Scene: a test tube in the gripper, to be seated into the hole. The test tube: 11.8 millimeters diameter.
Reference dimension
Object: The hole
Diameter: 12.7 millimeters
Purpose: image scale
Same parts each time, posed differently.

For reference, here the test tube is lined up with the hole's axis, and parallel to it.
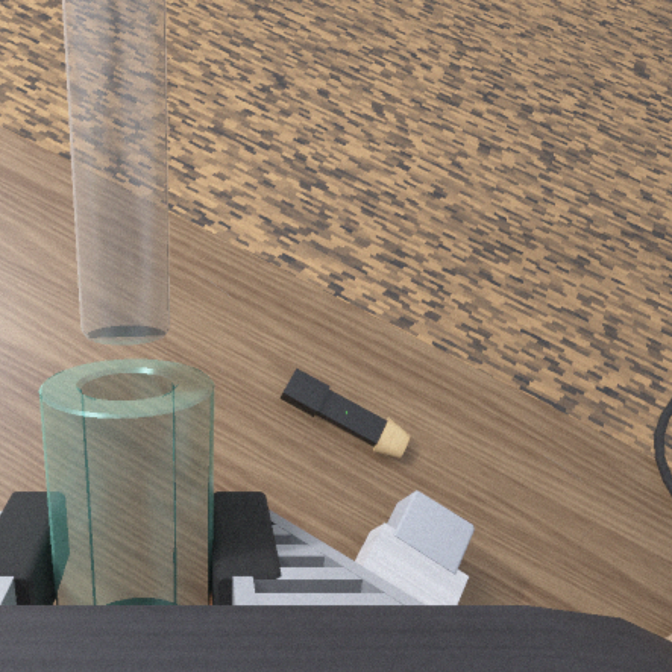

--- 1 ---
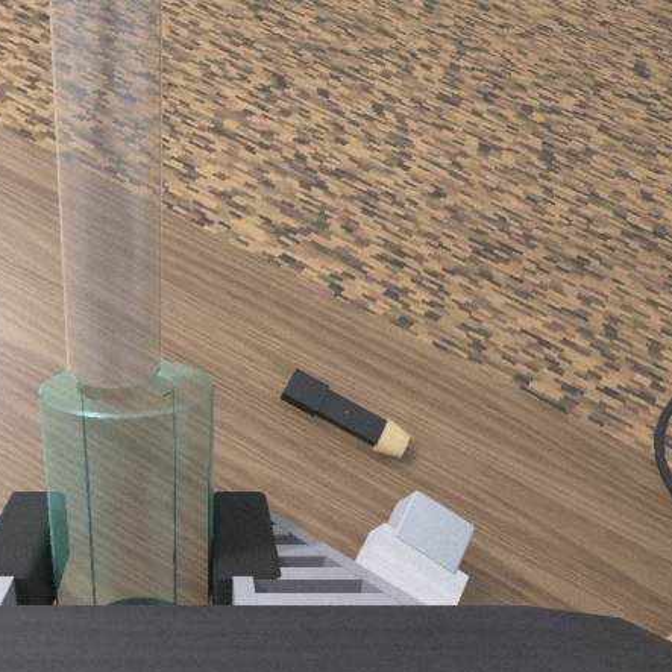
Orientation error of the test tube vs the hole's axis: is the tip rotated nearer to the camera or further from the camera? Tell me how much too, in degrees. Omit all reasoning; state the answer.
Further, 1.8°
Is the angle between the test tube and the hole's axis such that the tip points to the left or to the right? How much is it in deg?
Left, 0.9°
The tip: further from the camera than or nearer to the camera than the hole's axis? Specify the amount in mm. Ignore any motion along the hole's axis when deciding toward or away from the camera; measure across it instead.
Nearer, 5.3 mm
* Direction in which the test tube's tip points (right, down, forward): [-0.02, 0.95, 0.32]
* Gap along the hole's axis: 3.1 mm

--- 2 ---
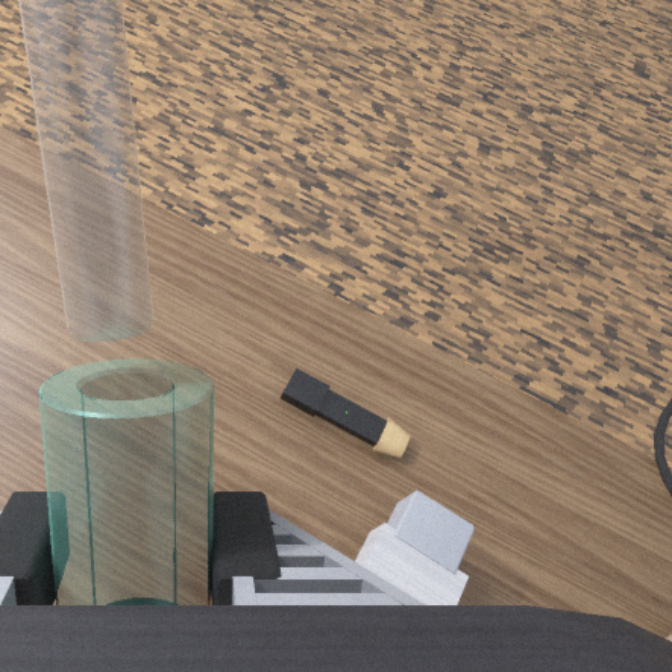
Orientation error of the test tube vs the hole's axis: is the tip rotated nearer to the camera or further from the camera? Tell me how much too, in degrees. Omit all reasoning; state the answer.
Further, 1.9°
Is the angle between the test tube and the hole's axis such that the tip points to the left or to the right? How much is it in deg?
Right, 4.4°
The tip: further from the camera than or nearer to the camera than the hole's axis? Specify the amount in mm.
Further, 2.6 mm
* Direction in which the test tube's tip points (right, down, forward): [0.07, 0.94, 0.33]
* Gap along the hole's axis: 6.9 mm

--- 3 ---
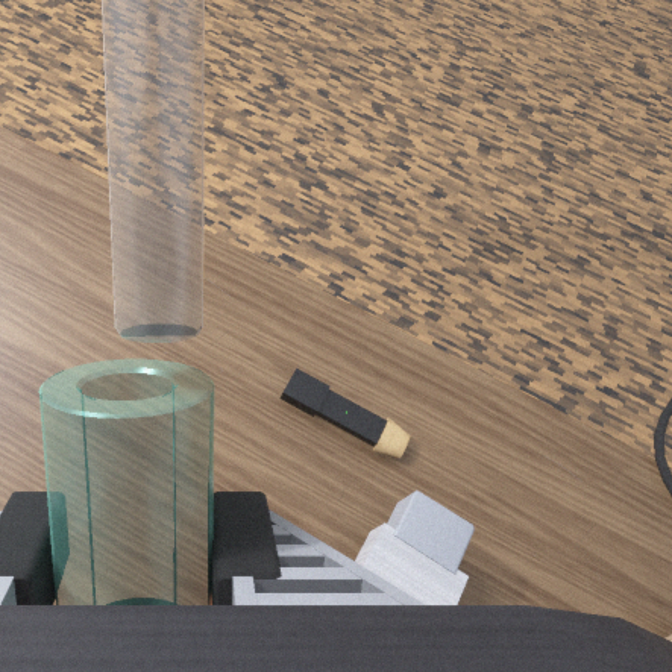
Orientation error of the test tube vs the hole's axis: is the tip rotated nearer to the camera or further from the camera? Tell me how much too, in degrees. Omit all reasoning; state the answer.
0.0°
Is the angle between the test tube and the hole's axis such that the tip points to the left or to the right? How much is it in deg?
0.0°
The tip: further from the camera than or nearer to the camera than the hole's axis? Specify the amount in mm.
Nearer, 0.4 mm
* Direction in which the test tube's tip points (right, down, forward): [0.00, 0.96, 0.29]
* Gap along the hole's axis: 7.0 mm

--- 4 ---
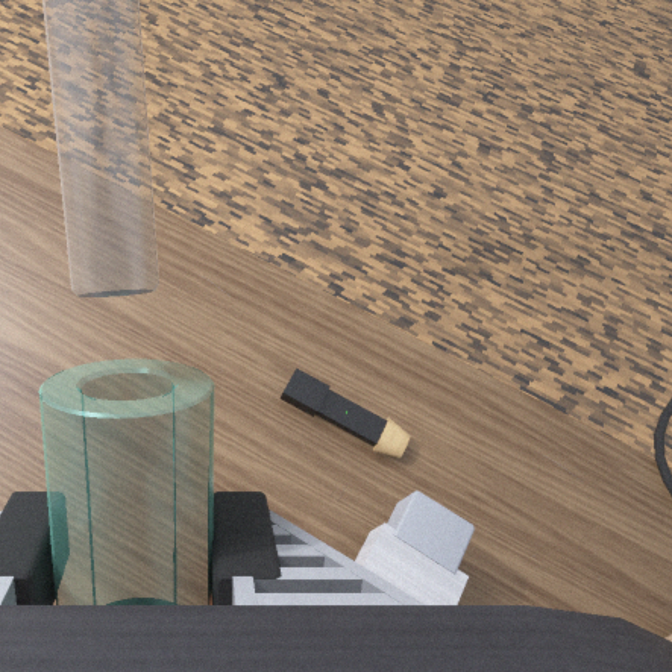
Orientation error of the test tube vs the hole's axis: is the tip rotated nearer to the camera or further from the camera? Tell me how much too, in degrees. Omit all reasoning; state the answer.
Nearer, 6.1°
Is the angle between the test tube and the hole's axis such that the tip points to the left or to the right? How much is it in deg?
Right, 2.7°
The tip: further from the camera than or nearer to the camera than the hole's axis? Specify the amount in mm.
Further, 2.6 mm
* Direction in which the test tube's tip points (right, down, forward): [0.06, 0.98, 0.20]
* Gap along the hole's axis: 11.9 mm

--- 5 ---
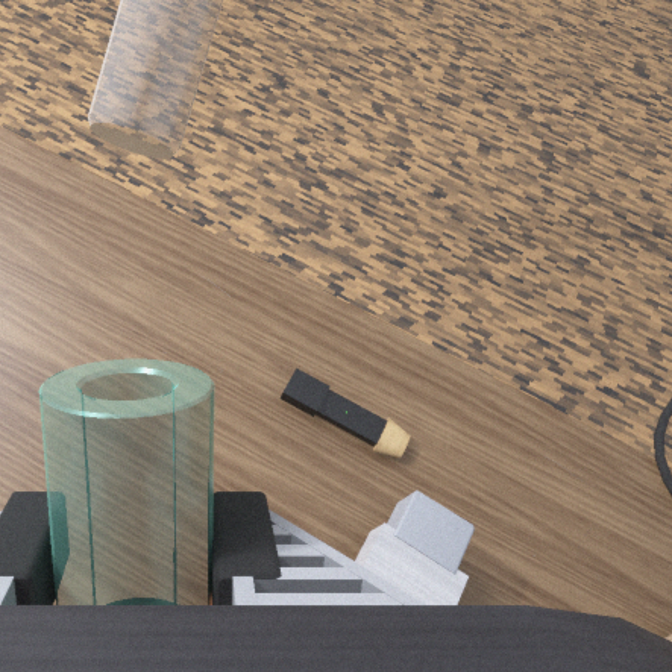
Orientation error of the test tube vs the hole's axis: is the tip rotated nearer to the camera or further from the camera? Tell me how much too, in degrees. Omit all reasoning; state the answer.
Nearer, 11.9°
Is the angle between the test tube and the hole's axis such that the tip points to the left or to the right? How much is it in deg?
Left, 18.0°
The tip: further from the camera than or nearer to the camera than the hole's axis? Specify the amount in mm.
Further, 0.8 mm
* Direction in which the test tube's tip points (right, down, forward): [-0.29, 0.96, 0.06]
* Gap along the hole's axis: 31.1 mm

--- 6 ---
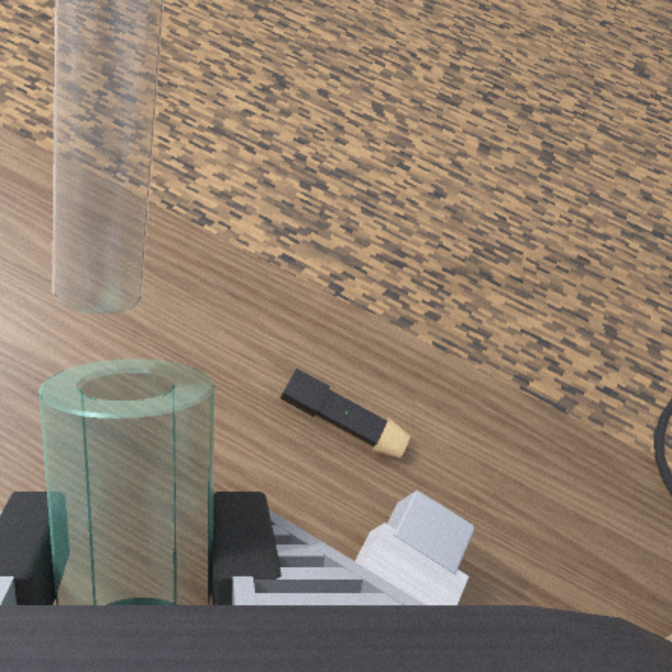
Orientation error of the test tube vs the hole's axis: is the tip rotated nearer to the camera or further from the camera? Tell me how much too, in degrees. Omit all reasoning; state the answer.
Further, 9.0°
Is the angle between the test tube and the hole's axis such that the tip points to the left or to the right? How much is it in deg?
Left, 5.1°
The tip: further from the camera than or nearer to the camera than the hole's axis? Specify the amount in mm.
Further, 2.2 mm
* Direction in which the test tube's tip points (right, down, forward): [-0.11, 0.90, 0.42]
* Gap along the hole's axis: 11.2 mm

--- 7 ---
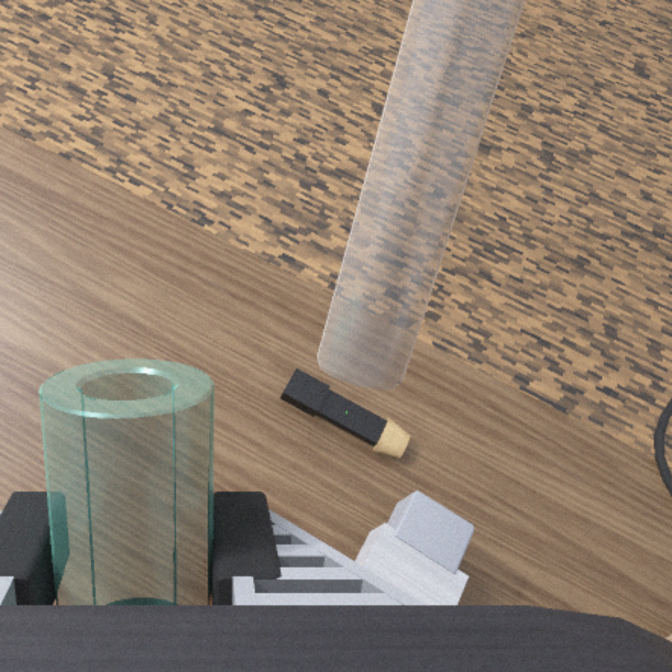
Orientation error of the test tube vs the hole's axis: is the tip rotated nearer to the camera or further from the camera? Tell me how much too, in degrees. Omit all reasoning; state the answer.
Further, 0.5°
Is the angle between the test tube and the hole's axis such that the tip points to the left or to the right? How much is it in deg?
Left, 11.1°
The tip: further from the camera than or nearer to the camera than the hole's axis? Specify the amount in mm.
Further, 2.5 mm
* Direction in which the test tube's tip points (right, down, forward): [-0.19, 0.93, 0.31]
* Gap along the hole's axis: 1.2 mm
